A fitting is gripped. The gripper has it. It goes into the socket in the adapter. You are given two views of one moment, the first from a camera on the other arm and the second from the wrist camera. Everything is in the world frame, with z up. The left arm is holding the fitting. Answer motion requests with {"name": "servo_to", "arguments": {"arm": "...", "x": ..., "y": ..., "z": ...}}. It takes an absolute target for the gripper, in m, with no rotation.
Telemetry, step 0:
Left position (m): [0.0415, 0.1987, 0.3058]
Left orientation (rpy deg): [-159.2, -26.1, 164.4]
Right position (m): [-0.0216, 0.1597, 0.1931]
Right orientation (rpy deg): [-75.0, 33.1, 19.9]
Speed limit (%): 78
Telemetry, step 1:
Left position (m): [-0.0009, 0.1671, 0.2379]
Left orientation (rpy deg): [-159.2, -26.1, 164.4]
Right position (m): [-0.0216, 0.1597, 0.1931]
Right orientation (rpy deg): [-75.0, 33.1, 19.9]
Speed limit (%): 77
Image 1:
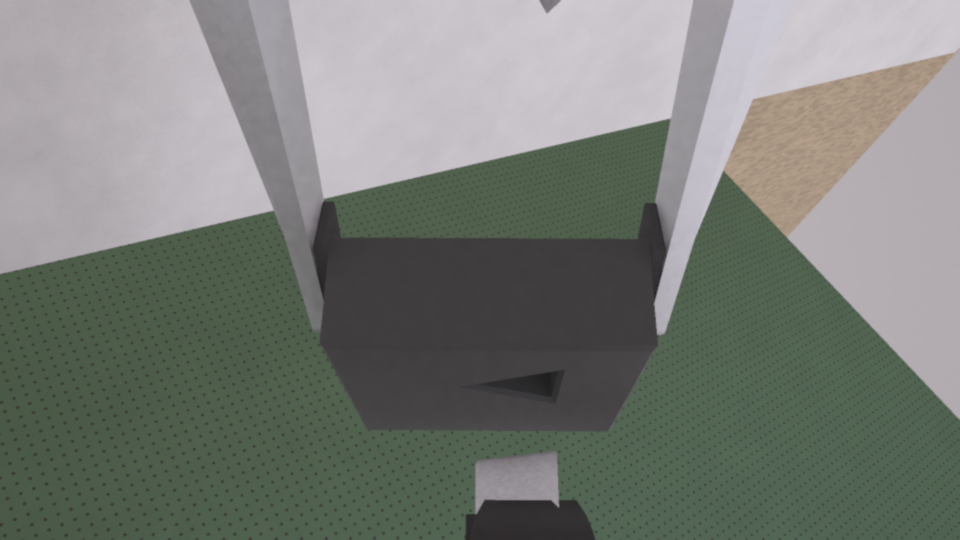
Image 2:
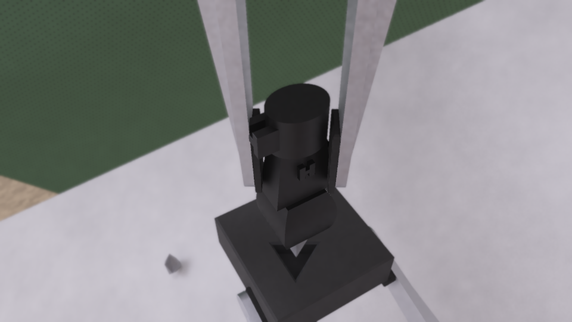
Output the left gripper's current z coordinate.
0.2379

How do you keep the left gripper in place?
{"name": "servo_to", "arguments": {"arm": "left", "x": -0.0009, "y": 0.1671, "z": 0.2379}}
